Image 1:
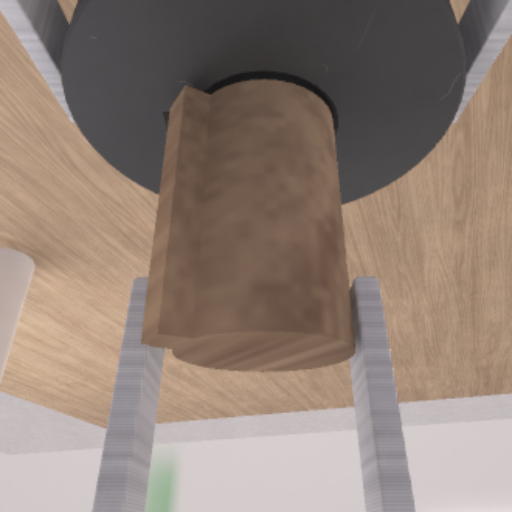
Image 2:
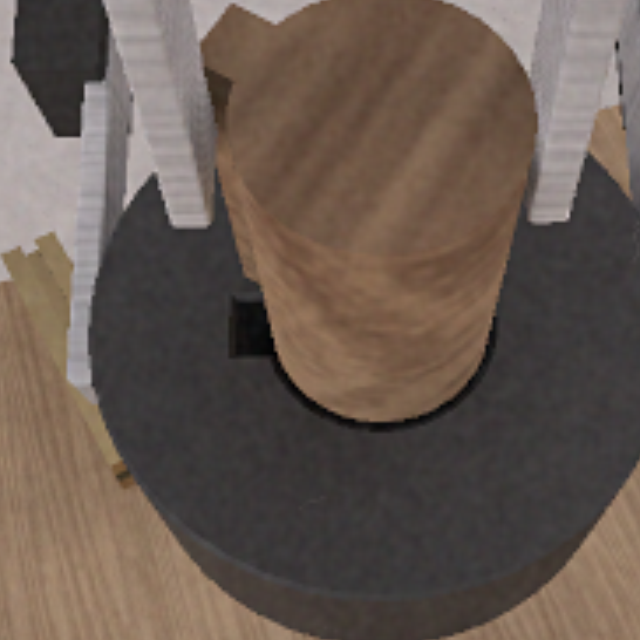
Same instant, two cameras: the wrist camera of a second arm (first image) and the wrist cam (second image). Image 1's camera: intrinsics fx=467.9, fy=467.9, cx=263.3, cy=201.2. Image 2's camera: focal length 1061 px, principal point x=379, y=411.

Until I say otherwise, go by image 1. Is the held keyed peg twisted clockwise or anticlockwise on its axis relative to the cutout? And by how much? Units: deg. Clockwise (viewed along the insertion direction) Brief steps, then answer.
Across its leading end, its midline runs from x=188, y=101 to x=327, y=154
Matched to the cutout, that would run from x=183, y=129 to x=343, y=129
So it's rolled about 31° clockwise
Answer: clockwise, 31 degrees

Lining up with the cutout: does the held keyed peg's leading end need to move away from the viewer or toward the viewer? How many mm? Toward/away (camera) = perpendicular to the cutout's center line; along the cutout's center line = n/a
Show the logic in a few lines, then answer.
Image 1: leading end at x=263, y=129, cutout at x=263, y=128
Image 2: leading end at x=380, y=319, cutout at x=380, y=322
Let g be the gap along the axis, d the offset away from image 1's camera, and s the offset to the right in image 1
s ≈ 0.0 mm
In image 1 it looks 0.4 mm out along the axis: 0.75 g + 0.66 d = 0.4
In image 2 it looks 0.6 mm out along the axis: 0.44 g - 0.9 d + 0.01 s = 0.6
Solving: g = 0.8 mm, d = -0.3 mm
Answer: away, 0.3 mm

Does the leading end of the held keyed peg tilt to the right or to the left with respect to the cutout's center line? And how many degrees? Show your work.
Leading end at x=263, y=129
50 mm back along its center line: x=263, y=335
If it were straight, that would be at x=263, y=332
The difference has a component of 0.5 px to the right
At about 5.26 px/mm, that's 0.5 / 5.26 = 0.1 mm
Its rear end leans asin(0.1 / 50) = 0° that way
Answer: 0 degrees

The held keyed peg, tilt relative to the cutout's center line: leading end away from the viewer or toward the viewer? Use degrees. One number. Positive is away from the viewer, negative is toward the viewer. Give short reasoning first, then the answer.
Leading end at x=263, y=129
50 mm back along its center line: x=263, y=335
If it were straight, that would be at x=263, y=332
The difference has a component of 2.9 px away from the viewer
At about 1.55 px/mm, that's 2.9 / 1.55 = 1.9 mm
Its rear end leans asin(1.9 / 50) = 2° that way, so its leading end points toward the viewer
Answer: -2

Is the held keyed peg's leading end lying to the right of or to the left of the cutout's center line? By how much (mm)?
0.0 mm
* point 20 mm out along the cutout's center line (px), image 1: x=263, y=196
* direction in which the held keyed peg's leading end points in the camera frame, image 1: [0.00, -0.86, 0.50]
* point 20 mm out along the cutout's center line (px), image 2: x=380, y=259
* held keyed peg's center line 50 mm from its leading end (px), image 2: x=381, y=135
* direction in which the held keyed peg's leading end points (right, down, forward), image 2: [0.00, 0.33, 0.94]
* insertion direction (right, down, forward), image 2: [0.00, 0.37, 0.93]
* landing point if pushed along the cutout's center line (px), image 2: x=380, y=321
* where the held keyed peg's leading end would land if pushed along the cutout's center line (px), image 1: x=263, y=127
